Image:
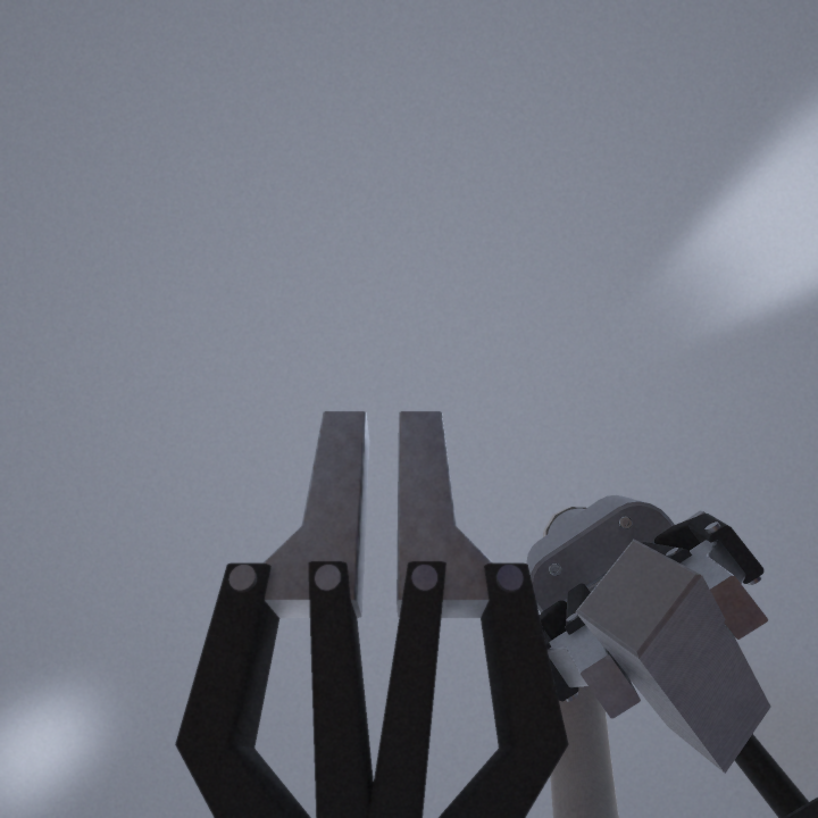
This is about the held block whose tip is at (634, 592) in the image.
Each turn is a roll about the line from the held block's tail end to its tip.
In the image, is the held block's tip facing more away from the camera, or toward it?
Toward
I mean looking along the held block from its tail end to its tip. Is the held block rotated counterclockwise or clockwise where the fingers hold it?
Clockwise
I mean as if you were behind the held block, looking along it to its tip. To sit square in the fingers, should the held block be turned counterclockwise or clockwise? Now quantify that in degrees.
Counterclockwise, 20°
